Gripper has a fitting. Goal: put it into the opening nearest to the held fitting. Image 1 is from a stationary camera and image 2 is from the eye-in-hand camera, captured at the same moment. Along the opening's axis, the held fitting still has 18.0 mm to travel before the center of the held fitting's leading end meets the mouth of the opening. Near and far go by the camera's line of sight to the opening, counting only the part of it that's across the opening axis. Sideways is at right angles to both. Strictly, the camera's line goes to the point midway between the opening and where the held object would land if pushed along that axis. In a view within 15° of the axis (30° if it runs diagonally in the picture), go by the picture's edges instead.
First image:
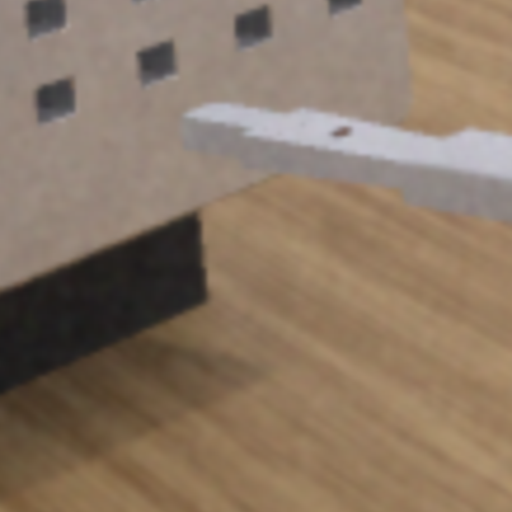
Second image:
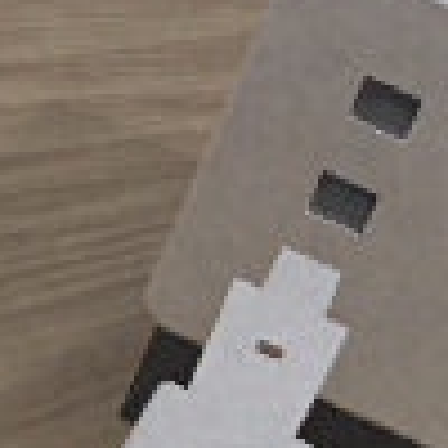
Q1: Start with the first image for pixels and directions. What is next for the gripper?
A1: It's lined up and straight, so slide it straight in.
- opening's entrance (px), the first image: (55, 101)
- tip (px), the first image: (197, 125)
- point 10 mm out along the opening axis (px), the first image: (134, 114)
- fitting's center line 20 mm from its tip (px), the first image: (365, 154)
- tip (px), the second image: (304, 278)
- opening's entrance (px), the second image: (342, 203)
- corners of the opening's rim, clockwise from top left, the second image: (323, 170), (379, 196), (361, 236), (305, 210)
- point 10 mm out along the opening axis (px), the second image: (322, 243)
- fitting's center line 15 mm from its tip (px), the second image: (266, 358)
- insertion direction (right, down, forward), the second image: [0.08, -0.32, 0.94]
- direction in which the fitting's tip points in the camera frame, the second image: [0.07, -0.33, 0.94]
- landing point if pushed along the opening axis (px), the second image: (342, 201)
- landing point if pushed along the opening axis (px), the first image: (55, 100)
